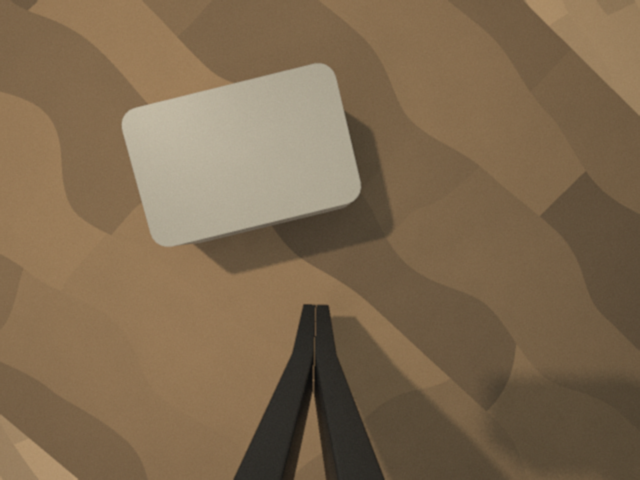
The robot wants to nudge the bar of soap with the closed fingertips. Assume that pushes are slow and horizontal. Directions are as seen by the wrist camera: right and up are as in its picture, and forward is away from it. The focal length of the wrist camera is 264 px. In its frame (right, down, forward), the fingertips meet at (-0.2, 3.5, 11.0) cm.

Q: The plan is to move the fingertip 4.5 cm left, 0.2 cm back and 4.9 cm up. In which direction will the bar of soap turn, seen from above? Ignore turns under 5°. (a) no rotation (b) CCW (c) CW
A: c
